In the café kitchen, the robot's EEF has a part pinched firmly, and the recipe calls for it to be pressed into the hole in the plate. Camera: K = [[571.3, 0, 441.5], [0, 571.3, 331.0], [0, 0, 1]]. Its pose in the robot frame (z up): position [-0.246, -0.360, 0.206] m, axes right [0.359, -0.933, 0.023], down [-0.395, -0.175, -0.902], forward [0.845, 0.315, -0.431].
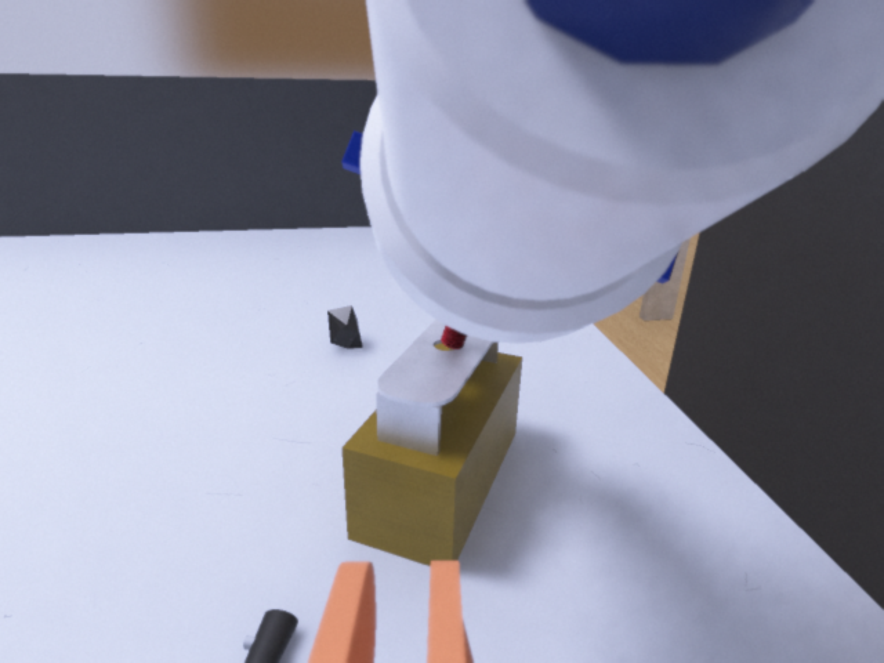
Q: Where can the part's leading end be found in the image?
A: (451, 342)
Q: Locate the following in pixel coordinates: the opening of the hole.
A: (446, 344)
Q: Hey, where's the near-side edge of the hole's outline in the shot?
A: (445, 350)
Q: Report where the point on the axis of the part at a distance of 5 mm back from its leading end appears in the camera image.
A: (455, 334)
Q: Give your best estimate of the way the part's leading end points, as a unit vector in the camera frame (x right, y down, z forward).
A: [-0.29, 0.81, 0.50]
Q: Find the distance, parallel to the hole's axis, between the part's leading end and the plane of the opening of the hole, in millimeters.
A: 1.7 mm
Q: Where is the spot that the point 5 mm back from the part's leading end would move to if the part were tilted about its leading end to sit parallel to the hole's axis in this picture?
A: (452, 333)
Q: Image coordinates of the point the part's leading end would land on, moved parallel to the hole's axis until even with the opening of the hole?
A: (451, 346)
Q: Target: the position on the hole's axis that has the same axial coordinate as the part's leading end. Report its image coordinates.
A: (446, 341)
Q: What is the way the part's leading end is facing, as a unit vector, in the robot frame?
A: [0.00, 0.29, -0.96]
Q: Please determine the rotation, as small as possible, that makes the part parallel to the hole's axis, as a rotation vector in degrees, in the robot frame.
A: [-17, 0, 0]
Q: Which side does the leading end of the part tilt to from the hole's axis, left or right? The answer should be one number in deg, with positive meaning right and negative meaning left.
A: -16
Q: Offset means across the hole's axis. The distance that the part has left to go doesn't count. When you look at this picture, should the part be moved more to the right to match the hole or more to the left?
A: left
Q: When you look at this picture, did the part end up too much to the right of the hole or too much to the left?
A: right
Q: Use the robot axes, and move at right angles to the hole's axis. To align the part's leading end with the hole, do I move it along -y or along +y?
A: +y
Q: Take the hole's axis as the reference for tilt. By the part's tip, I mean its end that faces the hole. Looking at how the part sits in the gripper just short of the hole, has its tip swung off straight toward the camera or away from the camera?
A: Its tip has swung 6° away from the camera.
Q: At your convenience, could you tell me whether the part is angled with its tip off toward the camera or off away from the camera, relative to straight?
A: Away
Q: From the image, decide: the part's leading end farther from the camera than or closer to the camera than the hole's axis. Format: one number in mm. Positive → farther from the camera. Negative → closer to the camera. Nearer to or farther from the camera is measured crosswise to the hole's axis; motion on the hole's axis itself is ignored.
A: -1.0
